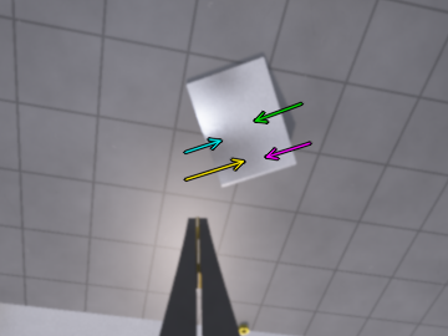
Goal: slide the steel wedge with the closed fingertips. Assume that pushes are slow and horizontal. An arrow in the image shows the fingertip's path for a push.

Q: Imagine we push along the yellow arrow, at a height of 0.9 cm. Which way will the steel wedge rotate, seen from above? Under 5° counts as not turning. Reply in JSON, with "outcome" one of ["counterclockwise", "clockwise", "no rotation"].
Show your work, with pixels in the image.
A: The push goes from (185, 179) to (243, 161).
In the image, it goes mostly right.
The center of mass is at (244, 134).
The push's line passes below the center of mass.
Pushing right, below the center of mass, turns it counterclockwise.
Answer: {"outcome": "counterclockwise"}
